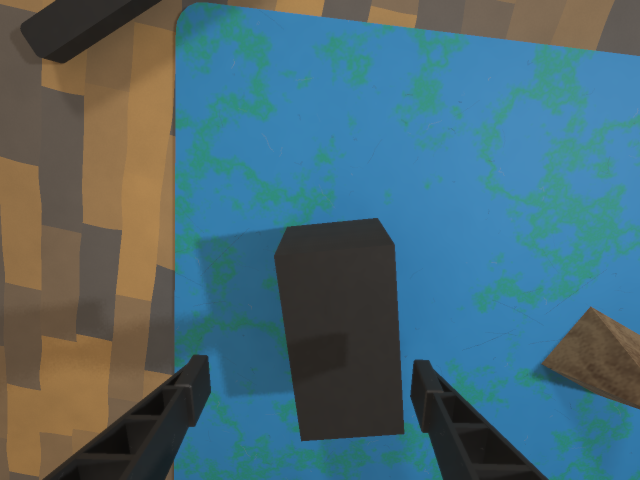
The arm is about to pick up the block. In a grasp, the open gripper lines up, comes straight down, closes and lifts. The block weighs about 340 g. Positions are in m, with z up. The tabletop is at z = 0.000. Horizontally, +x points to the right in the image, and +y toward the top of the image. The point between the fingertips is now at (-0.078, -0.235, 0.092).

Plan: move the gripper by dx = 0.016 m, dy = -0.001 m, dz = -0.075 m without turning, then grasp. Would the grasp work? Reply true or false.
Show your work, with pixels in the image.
Open fingertips: (273, 298) and (409, 301)
Their height above the table: 0.017 m
Way in: clear.
The fingers overlap it by 0.043 m from their tips.
Width at the pads: 0.059 m
Once gripped, the pads press on it about 5° from head-on.
Weight: about 340 g
Center of mass: (341, 323), 0.009 m horizontally from the middle of where it's gripped
The pads can hold that.
Answer: true
